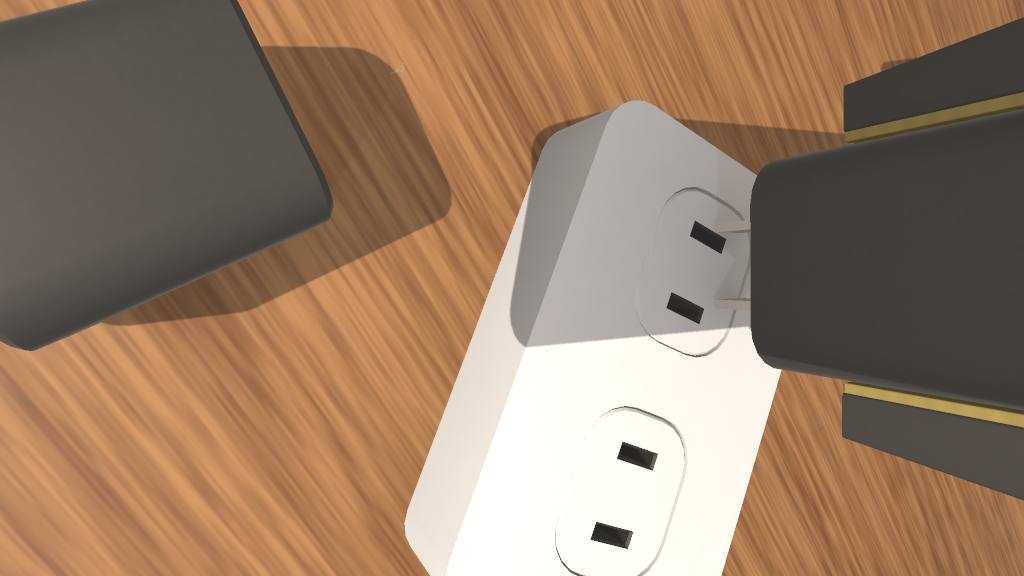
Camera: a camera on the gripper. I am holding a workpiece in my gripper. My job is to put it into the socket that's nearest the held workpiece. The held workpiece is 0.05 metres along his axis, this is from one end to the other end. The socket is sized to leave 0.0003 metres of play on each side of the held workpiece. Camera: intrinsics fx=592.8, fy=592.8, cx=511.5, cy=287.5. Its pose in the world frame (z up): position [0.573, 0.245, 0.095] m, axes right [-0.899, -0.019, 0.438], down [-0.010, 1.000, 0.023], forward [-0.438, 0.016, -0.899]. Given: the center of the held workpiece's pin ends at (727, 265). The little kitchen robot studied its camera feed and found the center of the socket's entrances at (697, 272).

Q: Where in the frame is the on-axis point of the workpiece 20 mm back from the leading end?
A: (836, 263)
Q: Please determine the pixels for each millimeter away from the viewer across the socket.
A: 4.6
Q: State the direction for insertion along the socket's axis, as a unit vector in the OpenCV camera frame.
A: [-0.44, -0.02, 0.90]
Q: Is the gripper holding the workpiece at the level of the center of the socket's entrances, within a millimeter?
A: yes
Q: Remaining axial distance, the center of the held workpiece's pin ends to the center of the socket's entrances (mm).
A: 0.2 mm
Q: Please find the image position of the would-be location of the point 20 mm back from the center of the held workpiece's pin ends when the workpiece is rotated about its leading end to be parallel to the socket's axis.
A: (836, 264)
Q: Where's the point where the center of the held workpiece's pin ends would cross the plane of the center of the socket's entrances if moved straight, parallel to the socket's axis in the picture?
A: (726, 265)
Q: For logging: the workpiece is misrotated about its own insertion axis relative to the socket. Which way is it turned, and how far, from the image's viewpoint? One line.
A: counterclockwise 23 degrees
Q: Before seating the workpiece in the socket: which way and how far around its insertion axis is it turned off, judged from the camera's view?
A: counterclockwise 23°
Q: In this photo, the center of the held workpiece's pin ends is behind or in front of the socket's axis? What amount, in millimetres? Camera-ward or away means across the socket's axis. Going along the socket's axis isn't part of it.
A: 6.5 mm behind
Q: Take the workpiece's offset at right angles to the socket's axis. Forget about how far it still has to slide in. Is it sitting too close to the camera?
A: No
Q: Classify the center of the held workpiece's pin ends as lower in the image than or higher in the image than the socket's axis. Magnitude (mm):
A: 1.1 mm higher
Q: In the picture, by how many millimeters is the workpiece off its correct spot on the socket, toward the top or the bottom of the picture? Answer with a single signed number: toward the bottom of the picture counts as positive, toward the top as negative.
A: -1.1 mm
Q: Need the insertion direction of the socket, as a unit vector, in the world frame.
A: [0.00, 0.00, -1.00]
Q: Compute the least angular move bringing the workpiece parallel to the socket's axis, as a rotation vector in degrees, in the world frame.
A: [0, 0, 0]
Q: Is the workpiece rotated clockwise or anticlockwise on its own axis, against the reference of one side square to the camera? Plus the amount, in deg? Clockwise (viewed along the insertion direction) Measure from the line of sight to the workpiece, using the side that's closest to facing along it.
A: 0°
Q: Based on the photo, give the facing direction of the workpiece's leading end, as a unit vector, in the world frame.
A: [0.01, 0.00, -1.00]
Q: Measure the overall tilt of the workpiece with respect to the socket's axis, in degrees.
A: 0
